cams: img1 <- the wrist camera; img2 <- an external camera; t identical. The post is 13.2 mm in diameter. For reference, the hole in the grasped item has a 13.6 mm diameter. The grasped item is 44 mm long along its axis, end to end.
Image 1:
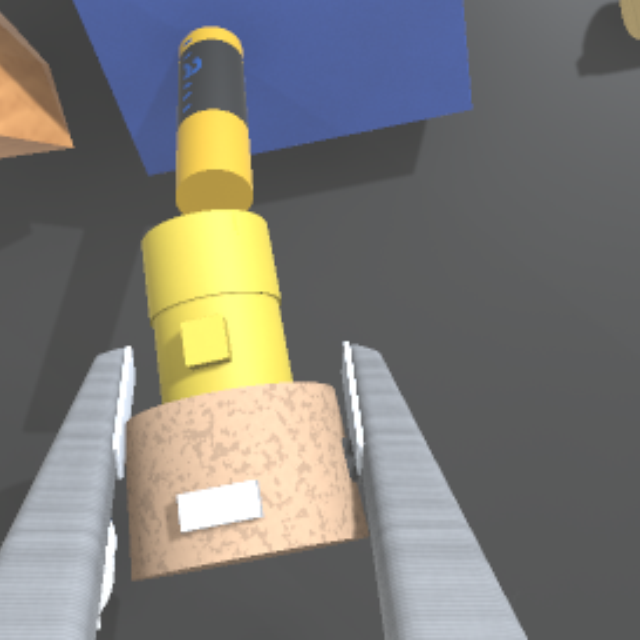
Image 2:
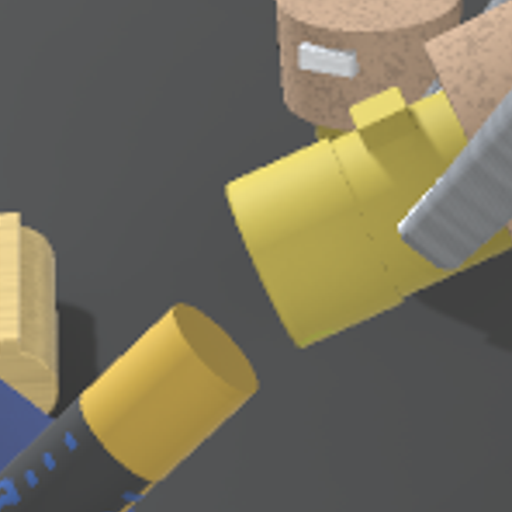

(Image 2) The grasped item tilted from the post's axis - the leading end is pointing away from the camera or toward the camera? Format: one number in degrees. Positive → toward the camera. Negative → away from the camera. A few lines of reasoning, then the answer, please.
If it were straight, the grasped item would be seen about 74° from end-on
It's seen about 86° from end-on
Its rear end leans 86 - 74 = 12° away from the camera, so its leading end points toward the camera
Answer: 12
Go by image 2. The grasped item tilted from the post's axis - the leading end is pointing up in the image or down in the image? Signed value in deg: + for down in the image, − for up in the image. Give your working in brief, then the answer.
Leading end at (262, 266)
10 mm back along its center line: (345, 229)
If it were straight, that would be at (326, 205)
The difference has a component of 29.5 px down in the image
At about 9.2 px/mm, that's 29.5 / 9.2 = 3.2 mm
Its rear end leans asin(3.2 / 10) = 19° that way, so its leading end points up in the image
Answer: -19
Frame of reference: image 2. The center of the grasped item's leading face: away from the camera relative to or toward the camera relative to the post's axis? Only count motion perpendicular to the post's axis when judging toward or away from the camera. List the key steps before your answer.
Image 2: leading end at (262, 266), post at (215, 348)
Image 1: leading end at (204, 234), post at (214, 197)
Let g be the gap along the axis, d the offset away from image 2's camera, and s the offset downward in image 2
s ≈ -3.0 mm
In image 2 it looks 9.8 mm out along the axis: 0.95 g + 0.31 d = 9.8
In image 1 it looks -1.7 mm across the axis (right is positive): 0.98 d - 0.2 s = -1.7
Solving: g = 11.1 mm, d = -2.3 mm
Answer: Toward
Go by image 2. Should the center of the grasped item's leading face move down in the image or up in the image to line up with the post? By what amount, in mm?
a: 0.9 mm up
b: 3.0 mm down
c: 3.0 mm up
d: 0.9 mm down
b
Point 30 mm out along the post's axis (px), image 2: (407, 167)
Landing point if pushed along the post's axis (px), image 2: (192, 333)
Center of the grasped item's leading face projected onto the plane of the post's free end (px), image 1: (204, 183)
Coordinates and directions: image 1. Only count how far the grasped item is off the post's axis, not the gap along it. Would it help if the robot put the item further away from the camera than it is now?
Yes
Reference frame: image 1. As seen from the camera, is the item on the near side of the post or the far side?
near
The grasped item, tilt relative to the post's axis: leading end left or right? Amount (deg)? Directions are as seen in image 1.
Left, 7°
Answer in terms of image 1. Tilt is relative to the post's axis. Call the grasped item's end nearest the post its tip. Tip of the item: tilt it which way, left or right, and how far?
7° to the right
